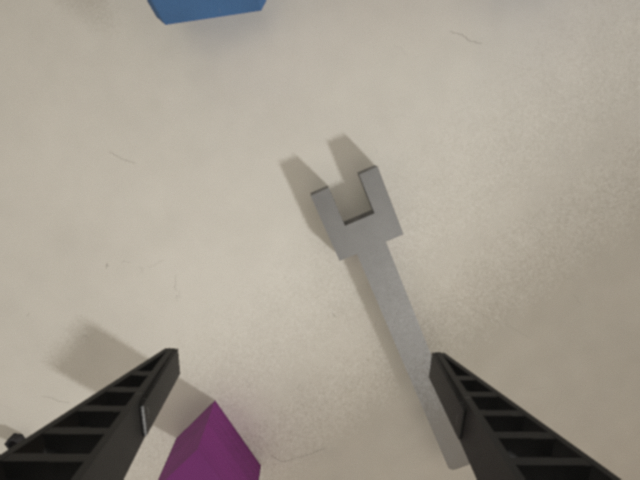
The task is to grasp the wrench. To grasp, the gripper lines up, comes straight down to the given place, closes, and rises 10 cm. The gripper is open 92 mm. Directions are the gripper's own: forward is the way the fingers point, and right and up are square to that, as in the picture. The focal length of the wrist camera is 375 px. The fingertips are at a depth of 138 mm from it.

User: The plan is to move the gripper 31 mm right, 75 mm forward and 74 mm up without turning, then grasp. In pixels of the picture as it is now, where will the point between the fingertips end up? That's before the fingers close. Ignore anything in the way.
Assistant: (371, 150)

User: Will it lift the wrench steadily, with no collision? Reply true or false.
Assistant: false
